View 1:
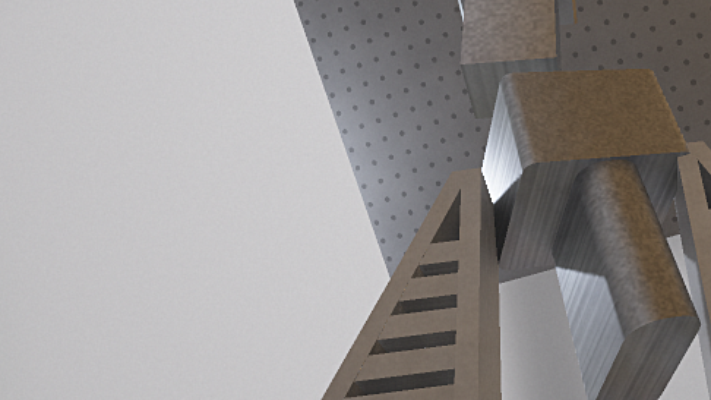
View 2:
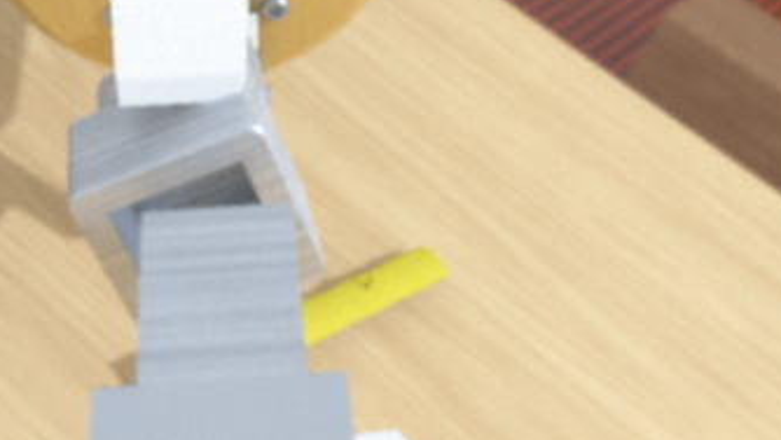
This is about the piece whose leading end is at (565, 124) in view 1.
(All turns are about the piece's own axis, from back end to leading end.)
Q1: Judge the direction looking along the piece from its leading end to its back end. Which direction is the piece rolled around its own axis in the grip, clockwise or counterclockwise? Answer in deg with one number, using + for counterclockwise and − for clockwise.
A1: 18
